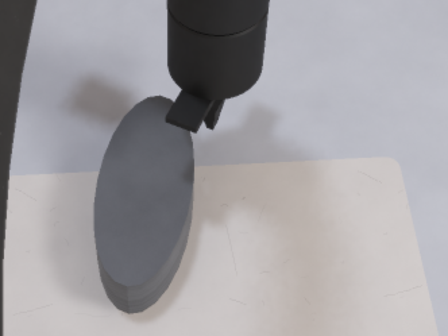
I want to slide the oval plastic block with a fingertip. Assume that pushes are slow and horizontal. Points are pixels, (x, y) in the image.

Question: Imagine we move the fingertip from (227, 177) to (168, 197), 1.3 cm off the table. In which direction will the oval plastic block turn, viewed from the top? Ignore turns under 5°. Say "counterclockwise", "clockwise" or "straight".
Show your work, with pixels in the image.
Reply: In the image, it goes mostly left.
The center of mass is at (145, 200). Projected to the push's height, it's at (145, 205).
The push's line passes through the center of mass.
Pushing left, through the center of mass, slides it with almost no turn.
Answer: straight
